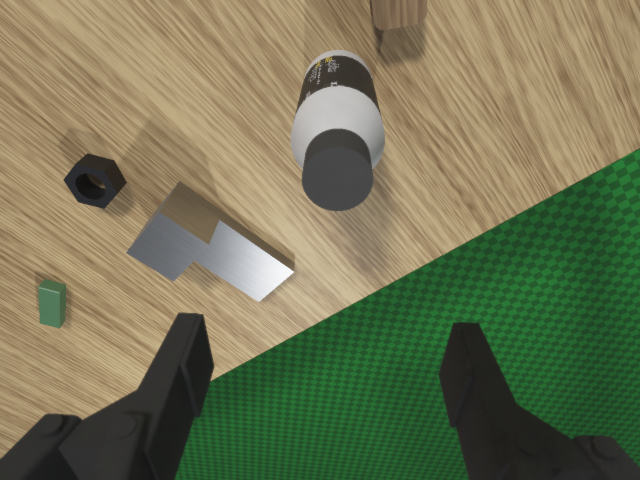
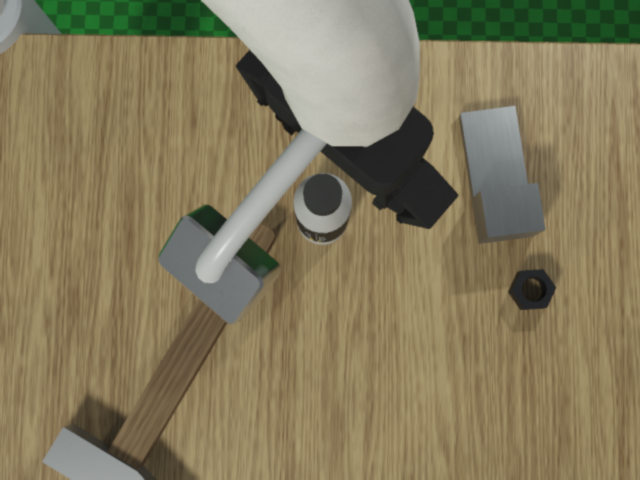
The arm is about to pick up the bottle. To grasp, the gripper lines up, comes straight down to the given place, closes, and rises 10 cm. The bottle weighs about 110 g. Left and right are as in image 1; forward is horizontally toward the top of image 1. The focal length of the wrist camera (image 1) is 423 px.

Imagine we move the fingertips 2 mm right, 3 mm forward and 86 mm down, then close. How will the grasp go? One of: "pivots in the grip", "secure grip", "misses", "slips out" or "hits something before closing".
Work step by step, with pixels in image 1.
Open fingertips: (261, 186) and (412, 190)
Their height above the table: 108 mm
Way in: clear.
The fingers overlap it by 18 mm from their tips.
Width at the pads: 27 mm
Once gripped, the pads press on it about 15° from head-on.
Weight: about 110 g
Center of mass: (337, 117), 9 mm horizontally from the middle of where it's gripped
The pads can hold that.
Answer: secure grip
